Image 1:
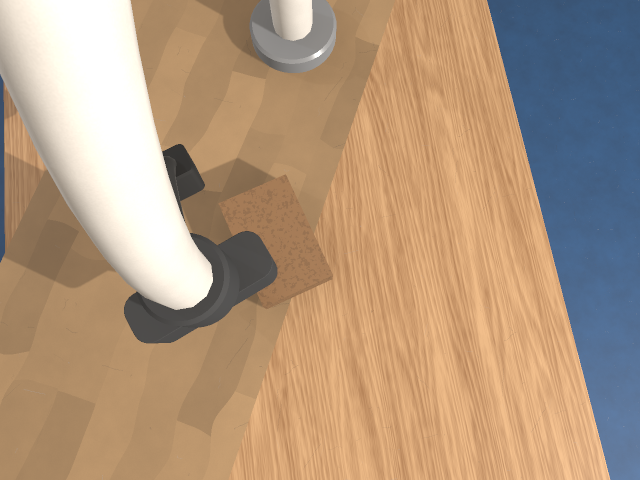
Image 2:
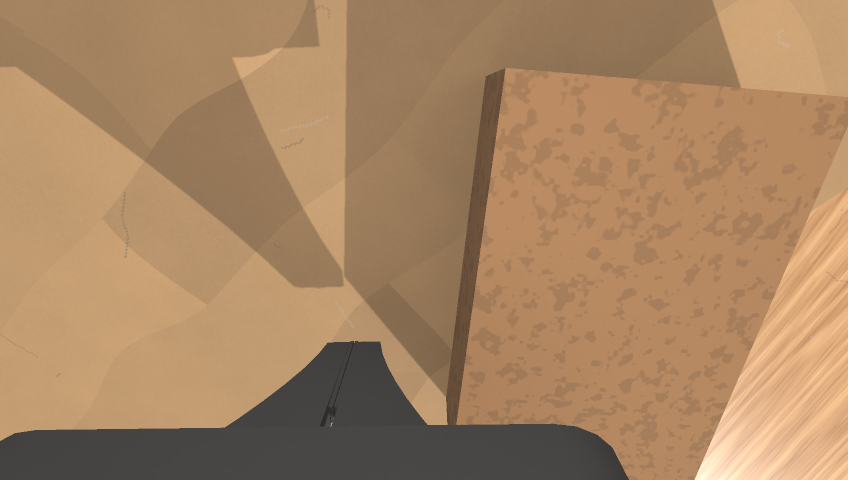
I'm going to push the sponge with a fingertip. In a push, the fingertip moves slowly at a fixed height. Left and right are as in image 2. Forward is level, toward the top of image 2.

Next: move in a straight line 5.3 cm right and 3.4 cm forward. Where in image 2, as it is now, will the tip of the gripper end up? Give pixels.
(543, 242)

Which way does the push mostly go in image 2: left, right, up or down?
right

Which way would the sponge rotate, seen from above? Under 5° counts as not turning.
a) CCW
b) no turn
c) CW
c

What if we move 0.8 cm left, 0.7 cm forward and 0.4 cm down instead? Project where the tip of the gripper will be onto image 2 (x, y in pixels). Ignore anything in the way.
(330, 321)
